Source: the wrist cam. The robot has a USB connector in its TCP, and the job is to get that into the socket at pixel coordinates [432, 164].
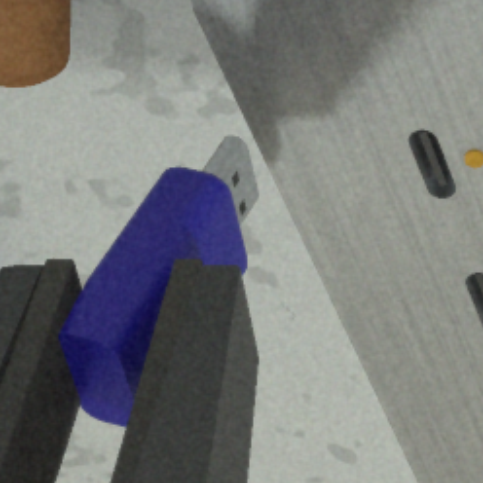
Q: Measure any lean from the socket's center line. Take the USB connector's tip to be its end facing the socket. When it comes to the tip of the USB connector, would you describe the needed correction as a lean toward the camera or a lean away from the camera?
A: Away
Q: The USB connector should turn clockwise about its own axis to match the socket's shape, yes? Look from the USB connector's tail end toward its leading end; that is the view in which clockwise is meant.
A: No
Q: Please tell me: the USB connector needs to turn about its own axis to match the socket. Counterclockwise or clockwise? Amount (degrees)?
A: Counterclockwise, 13°
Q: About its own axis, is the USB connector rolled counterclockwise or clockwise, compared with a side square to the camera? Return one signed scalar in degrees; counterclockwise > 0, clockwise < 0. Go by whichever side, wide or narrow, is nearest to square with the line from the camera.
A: 32
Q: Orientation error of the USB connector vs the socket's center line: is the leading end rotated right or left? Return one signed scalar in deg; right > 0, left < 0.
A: 16
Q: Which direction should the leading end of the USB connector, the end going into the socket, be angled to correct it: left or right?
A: left
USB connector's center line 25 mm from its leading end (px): (111, 362)
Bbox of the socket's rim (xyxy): [408, 129, 455, 198]
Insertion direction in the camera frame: [0.00, -0.68, 0.73]
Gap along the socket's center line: 3.4 mm
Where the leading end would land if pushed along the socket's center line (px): (248, 143)
